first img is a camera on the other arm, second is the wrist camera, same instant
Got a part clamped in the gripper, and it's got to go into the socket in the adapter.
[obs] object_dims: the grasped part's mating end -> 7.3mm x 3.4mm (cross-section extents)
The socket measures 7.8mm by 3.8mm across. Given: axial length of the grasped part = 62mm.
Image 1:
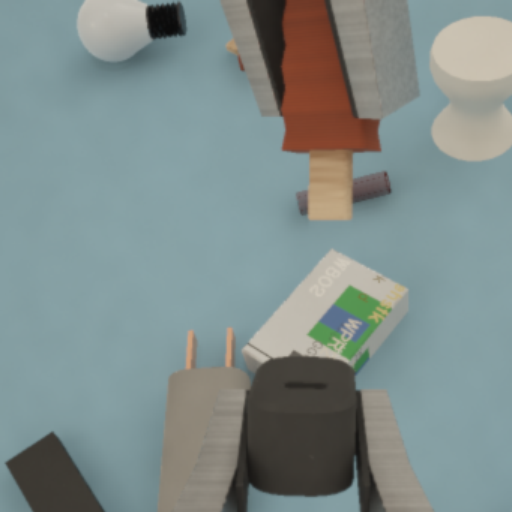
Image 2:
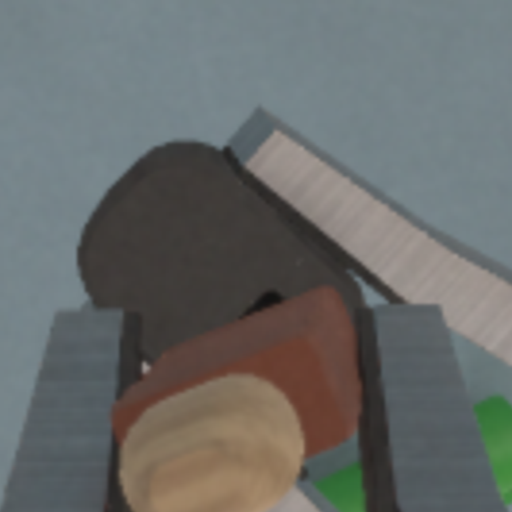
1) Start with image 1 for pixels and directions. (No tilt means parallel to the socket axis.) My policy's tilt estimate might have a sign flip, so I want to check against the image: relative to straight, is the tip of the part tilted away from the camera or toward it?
The tip is tilted toward the camera.
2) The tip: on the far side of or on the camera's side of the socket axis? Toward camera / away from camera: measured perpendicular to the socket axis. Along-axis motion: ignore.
far side
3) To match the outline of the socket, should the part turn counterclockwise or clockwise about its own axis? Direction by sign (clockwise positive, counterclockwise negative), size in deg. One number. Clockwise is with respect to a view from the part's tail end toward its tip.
-23
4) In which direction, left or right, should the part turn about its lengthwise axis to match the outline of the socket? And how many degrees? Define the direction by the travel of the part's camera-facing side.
right, 23°
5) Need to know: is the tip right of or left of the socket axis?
right
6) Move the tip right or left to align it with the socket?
left
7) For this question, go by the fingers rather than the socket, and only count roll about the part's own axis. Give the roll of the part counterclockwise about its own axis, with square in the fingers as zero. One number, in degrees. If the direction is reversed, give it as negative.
22
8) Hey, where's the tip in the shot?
(329, 220)
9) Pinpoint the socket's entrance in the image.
(305, 384)
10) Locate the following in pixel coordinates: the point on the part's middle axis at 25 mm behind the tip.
(332, 66)
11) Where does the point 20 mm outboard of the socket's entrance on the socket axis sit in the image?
(307, 274)
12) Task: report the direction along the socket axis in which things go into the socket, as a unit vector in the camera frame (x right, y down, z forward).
[-0.01, 0.96, 0.28]
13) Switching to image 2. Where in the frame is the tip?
(274, 347)
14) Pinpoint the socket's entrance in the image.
(257, 326)
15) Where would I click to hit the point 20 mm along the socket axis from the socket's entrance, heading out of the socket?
(257, 367)
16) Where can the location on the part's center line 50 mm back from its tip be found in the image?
(215, 449)
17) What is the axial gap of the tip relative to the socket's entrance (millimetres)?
29.2 mm
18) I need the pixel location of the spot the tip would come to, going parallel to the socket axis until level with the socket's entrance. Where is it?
(272, 289)
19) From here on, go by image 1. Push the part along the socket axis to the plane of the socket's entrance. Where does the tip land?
(326, 382)
